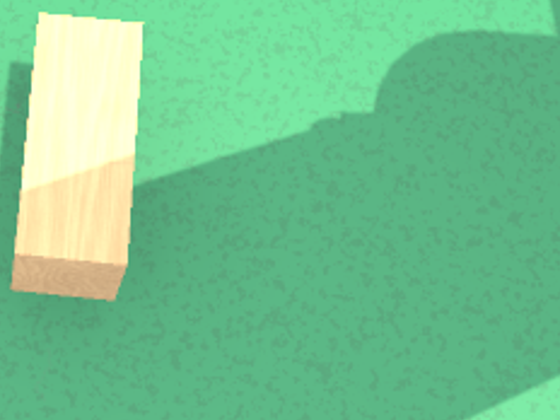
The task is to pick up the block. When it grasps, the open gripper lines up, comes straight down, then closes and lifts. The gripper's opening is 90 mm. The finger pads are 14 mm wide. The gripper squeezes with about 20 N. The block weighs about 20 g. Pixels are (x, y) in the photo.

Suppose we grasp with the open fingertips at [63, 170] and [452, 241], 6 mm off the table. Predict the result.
A finger hits the block on the way in.
